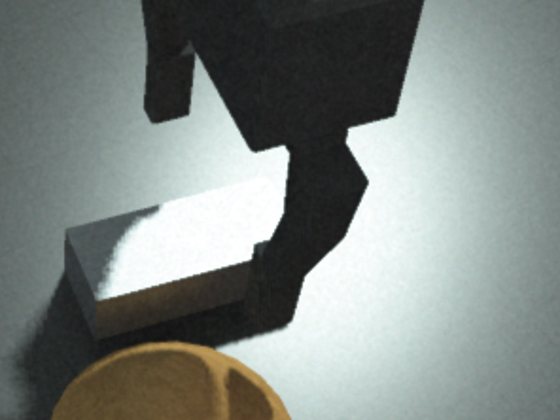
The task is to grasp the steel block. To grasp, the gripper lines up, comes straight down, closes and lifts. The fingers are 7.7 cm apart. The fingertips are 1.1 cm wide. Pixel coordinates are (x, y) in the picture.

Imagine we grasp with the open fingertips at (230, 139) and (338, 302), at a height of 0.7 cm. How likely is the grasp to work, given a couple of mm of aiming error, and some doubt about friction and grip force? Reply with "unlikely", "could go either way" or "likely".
could go either way
